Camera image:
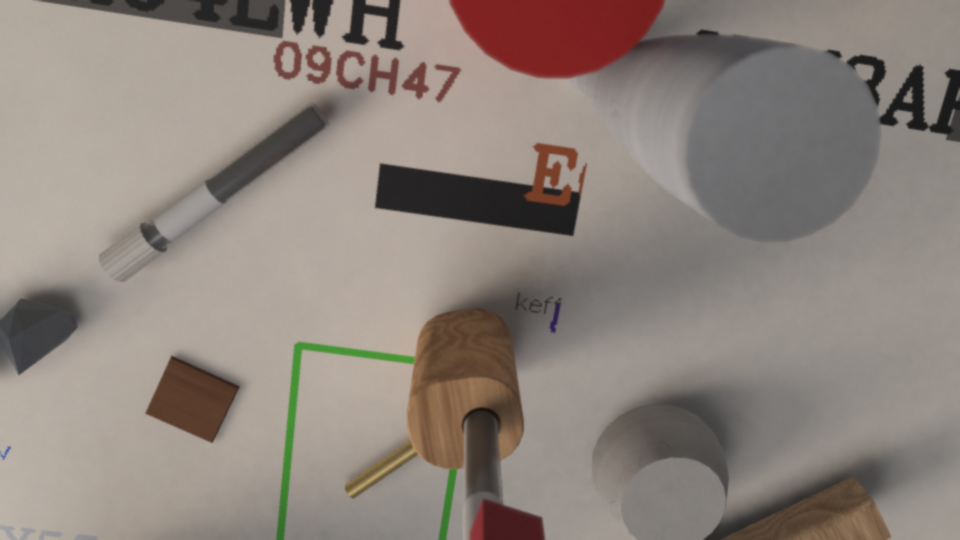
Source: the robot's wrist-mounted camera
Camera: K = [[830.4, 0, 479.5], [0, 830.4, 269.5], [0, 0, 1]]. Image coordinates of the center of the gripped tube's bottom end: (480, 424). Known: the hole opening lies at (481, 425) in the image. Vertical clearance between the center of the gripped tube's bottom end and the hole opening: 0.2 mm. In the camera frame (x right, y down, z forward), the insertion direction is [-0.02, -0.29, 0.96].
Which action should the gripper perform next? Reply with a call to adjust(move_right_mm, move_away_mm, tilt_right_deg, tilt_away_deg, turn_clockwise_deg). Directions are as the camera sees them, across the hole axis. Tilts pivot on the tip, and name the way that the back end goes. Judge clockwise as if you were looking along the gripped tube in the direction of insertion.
adjust(0.2, 0.3, 0, 0, 0)

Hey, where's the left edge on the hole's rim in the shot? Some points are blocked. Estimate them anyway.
(461, 426)

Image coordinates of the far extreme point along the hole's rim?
(482, 443)

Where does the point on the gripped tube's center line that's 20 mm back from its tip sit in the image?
(482, 467)

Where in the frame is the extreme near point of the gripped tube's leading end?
(480, 410)

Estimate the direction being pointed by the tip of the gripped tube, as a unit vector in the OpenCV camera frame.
[-0.01, -0.29, 0.96]

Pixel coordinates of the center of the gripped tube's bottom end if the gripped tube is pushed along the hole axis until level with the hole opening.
(480, 424)

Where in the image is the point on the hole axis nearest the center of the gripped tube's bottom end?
(481, 425)
